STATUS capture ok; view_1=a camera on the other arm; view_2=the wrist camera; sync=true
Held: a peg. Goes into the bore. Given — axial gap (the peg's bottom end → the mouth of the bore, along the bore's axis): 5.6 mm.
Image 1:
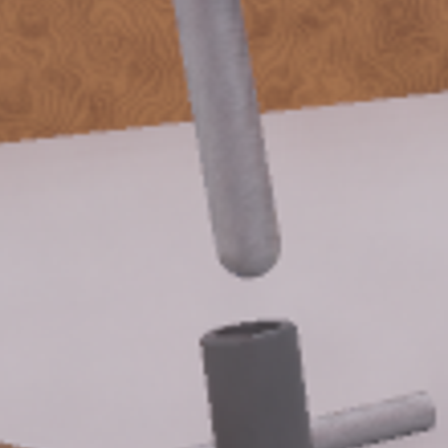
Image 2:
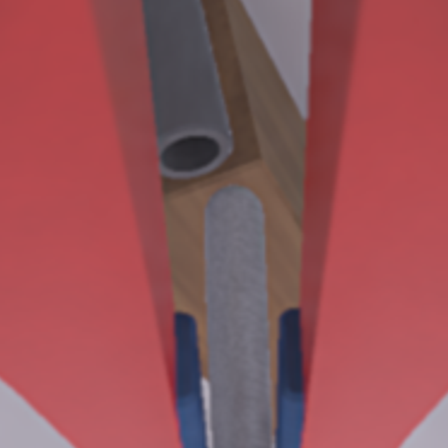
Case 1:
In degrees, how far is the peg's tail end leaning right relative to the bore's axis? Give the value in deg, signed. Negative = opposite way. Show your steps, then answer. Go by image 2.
Tip at (232, 190)
20 mm back along its center line: (238, 357)
If it were straight, that would be at (270, 354)
The difference has a component of 31.6 px left
At about 9.46 px/mm, that's 31.6 / 9.46 = 3.3 mm
Its tail end leans asin(3.3 / 20) = 9° that way, so its tip points right
=> -9

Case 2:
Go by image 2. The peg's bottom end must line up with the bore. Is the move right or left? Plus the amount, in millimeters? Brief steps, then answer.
Tip at (232, 190), bore at (190, 154)
Gap along the axis ≈ 5.6 mm
Pushed straight in, it lands at (222, 146)
Its miss has a component of 33.2 px right
Scale that way ≈ 9.02 px/mm
Offset = 33.2 / 9.02 = 3.7 mm
=> Left, 3.7 mm

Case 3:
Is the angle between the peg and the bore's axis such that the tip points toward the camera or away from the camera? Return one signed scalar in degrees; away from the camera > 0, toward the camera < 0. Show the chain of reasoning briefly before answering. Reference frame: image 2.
If it were straight, the peg would be seen about 59° from end-on
It's seen about 58° from end-on
Its tail end leans 59 - 58 = 1° toward the camera, so its tip points away from the camera
=> 1

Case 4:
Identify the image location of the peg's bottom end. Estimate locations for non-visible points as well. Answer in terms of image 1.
(253, 277)

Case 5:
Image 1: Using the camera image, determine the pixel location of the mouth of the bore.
(248, 329)

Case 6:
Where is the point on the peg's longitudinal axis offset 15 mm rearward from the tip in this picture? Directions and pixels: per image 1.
(228, 127)

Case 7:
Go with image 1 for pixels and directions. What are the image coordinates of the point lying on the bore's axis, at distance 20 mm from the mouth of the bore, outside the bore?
(221, 131)

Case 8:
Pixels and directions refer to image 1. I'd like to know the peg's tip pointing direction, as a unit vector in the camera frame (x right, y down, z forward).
[0.17, 0.99, -0.01]

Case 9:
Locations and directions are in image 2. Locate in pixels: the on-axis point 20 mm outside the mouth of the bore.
(226, 315)

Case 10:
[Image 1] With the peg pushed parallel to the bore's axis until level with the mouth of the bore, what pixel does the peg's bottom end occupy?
(261, 333)

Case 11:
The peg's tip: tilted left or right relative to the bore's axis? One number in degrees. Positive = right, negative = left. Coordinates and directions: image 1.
2

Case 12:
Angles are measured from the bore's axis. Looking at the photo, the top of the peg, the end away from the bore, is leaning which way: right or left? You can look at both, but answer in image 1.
left
